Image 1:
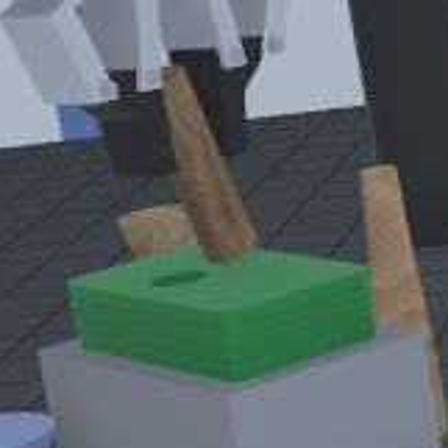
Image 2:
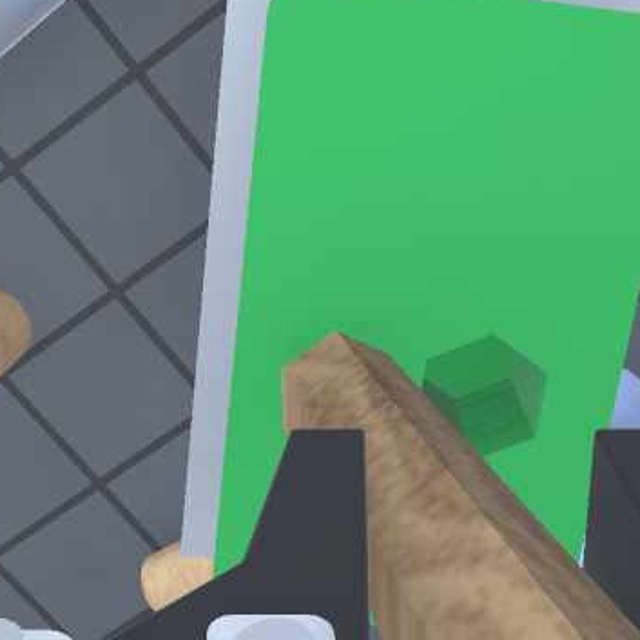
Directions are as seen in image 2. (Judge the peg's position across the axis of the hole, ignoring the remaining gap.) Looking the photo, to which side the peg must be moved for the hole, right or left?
Right
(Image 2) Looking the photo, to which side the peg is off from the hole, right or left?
Left
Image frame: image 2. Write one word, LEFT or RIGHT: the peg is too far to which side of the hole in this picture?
LEFT
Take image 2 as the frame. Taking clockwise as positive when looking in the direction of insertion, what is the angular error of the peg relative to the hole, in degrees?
-7°
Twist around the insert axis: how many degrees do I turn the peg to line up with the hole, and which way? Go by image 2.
7°, clockwise
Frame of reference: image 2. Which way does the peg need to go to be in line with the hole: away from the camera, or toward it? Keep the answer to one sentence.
It needs to go away from the camera.
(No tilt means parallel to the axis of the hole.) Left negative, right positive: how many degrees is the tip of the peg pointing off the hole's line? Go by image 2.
-18°
